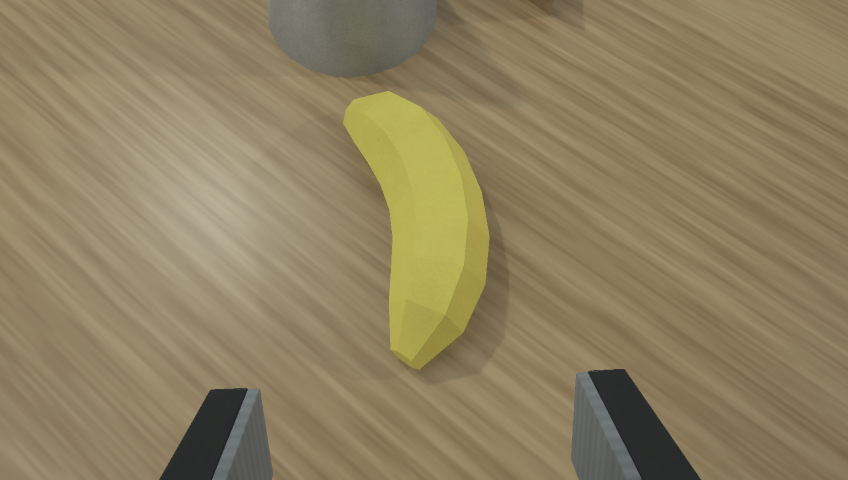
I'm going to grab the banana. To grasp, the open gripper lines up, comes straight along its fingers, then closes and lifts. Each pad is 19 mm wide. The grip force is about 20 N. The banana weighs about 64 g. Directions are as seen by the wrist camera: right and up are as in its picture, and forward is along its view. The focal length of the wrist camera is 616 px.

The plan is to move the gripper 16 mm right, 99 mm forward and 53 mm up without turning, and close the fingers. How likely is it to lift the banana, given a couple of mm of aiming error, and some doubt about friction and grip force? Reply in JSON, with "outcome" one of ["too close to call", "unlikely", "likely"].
{"outcome": "too close to call"}
